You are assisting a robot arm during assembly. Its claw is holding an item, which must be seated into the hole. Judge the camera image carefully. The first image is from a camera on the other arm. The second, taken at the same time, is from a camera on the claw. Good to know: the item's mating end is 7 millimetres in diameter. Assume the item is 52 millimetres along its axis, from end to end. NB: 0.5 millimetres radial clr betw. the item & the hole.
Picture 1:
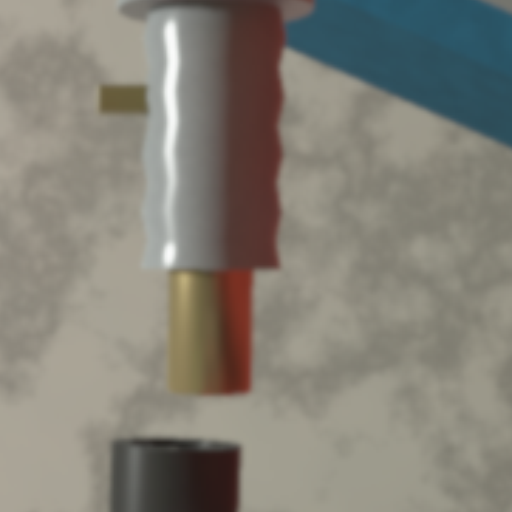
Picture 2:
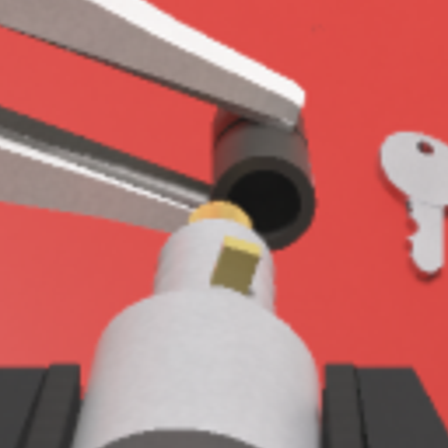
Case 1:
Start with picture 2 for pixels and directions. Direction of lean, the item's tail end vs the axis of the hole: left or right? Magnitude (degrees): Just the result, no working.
2° left
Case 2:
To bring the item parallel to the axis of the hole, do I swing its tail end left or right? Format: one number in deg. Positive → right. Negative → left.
2
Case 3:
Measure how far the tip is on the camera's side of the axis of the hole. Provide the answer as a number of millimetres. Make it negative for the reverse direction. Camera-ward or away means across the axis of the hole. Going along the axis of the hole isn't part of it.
-0.8
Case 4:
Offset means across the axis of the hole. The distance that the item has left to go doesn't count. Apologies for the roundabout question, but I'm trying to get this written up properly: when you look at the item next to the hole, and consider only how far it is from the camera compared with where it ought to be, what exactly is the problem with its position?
It's too far from the camera
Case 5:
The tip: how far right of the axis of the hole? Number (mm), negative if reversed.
-4.8
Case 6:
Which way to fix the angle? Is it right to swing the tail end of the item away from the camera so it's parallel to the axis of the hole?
Yes
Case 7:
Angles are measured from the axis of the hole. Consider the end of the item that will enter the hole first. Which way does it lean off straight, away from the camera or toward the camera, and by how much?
Away from the camera, 2°
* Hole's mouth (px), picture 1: (176, 443)
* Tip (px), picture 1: (209, 391)
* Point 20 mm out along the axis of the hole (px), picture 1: (184, 206)
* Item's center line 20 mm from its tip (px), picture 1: (213, 144)
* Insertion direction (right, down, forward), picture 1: [-0.03, 1.00, 0.08]
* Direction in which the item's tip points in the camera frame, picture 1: [-0.01, 0.99, 0.12]
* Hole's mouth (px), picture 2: (263, 204)
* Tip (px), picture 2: (218, 232)
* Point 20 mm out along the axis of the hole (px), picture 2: (269, 292)
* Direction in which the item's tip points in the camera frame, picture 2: [-0.01, -0.22, 0.97]
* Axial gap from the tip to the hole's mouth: 4.7 mm
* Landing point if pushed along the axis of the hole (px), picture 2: (218, 213)
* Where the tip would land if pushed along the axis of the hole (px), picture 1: (207, 448)
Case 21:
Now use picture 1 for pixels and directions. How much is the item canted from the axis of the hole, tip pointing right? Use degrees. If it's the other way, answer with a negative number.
1
